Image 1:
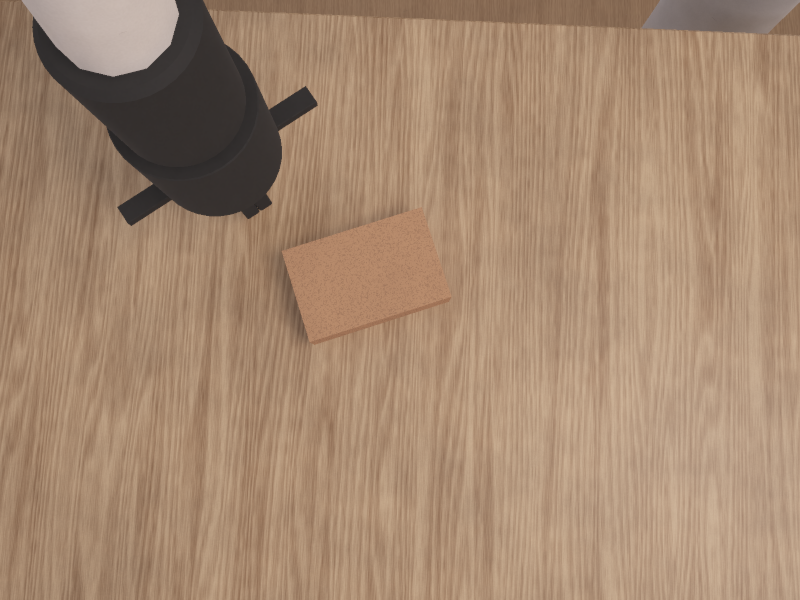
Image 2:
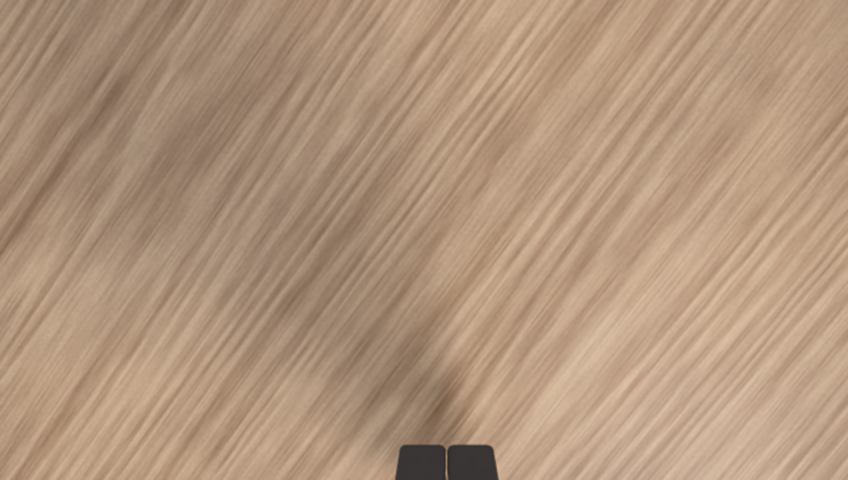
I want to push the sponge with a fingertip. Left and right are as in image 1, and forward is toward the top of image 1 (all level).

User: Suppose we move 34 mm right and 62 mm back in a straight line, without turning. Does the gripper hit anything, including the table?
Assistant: Yes
